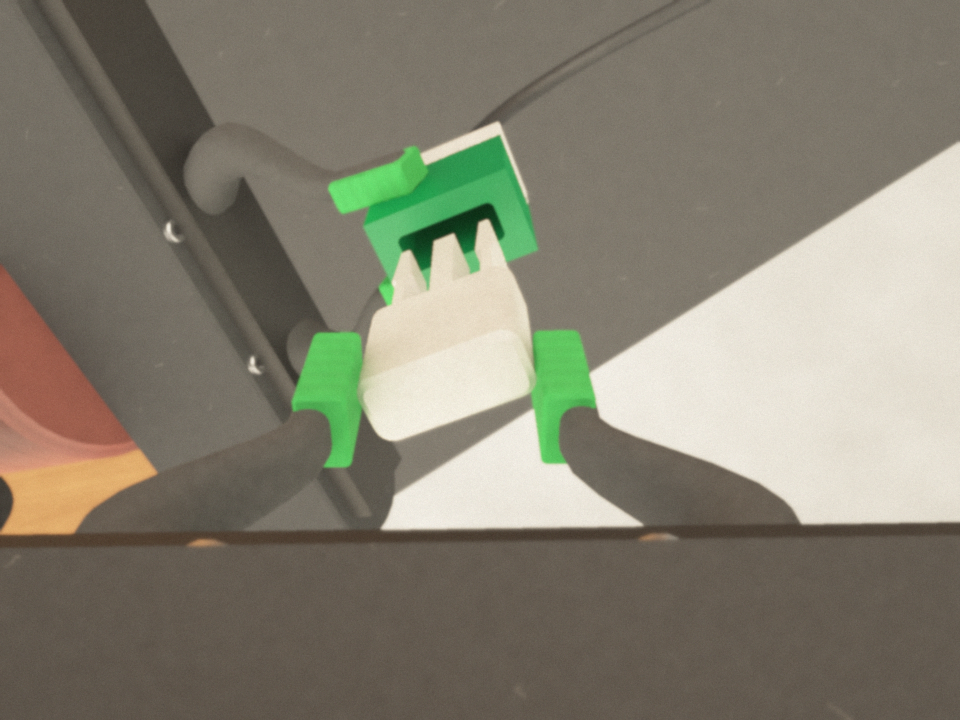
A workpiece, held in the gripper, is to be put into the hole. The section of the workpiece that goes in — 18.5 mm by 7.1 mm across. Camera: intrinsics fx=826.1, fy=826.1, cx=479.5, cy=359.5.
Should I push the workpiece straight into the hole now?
Yes. It's lined up and straight, so push it straight in.
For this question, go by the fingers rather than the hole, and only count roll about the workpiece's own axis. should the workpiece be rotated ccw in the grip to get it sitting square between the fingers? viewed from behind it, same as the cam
no
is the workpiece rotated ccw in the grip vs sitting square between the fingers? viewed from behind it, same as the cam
yes
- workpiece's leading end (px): x=452, y=254
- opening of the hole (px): x=451, y=238
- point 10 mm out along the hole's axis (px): x=450, y=258
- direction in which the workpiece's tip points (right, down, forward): [-0.01, -0.48, 0.88]
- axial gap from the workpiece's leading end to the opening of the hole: 7.9 mm
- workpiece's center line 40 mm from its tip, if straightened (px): x=448, y=365
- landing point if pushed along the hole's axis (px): x=452, y=238
